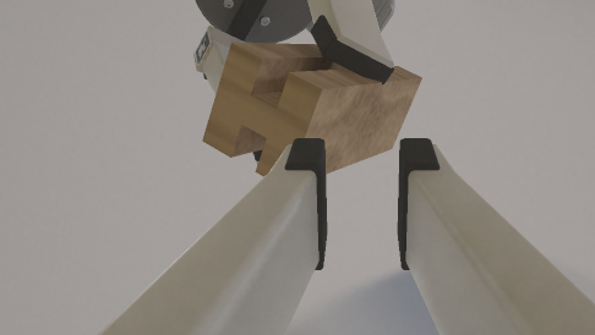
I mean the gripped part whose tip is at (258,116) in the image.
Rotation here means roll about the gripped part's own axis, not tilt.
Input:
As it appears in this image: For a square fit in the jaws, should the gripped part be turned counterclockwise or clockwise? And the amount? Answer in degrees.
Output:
clockwise, 13.7°
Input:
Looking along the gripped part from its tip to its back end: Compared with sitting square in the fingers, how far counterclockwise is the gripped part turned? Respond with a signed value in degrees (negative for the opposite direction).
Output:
+13.7
